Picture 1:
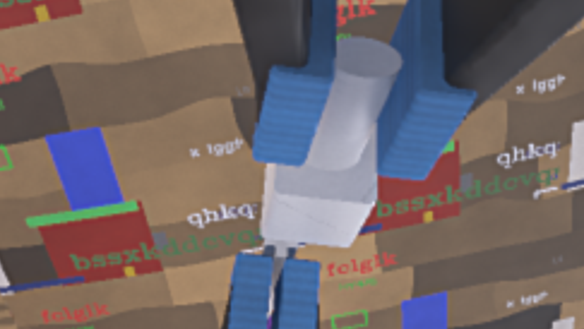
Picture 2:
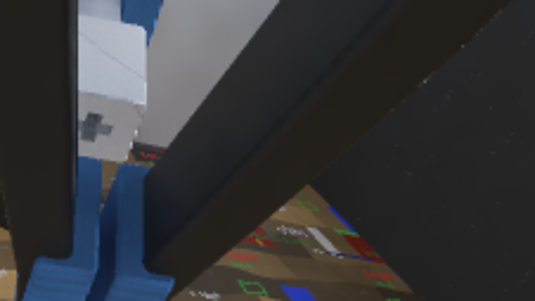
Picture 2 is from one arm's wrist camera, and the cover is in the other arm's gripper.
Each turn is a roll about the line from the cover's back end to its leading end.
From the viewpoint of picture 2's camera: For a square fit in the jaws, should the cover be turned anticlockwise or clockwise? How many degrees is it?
0°
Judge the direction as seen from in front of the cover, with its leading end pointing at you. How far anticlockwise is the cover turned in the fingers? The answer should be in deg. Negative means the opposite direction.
0
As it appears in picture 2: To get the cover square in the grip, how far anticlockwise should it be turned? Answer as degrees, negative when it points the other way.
0
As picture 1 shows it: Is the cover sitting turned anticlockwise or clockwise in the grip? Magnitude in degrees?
0°
